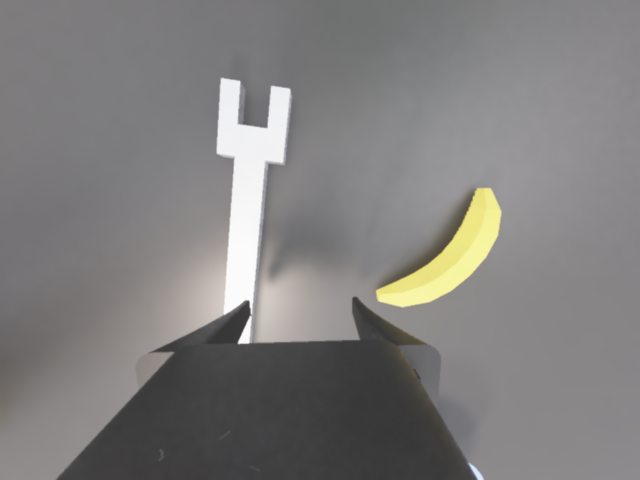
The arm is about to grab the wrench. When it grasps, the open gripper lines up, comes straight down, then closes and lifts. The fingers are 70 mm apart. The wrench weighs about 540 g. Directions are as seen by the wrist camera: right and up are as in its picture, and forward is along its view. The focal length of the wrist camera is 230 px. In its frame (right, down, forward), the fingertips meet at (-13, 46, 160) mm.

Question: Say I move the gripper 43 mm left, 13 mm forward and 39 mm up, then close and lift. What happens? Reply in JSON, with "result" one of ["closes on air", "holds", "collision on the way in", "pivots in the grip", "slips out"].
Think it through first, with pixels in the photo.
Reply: Open fingertips: (198, 249) and (292, 247)
Their height above the table: 8 mm
Way in: clear.
The fingers overlap it by 4 mm from their tips.
Width at the pads: 22 mm
Once gripped, the pads press on it about 10° from head-on.
Weight: about 540 g
Center of mass: (245, 247), 1 mm horizontally from the middle of where it's gripped
The pads can hold that.
Answer: {"result": "holds"}
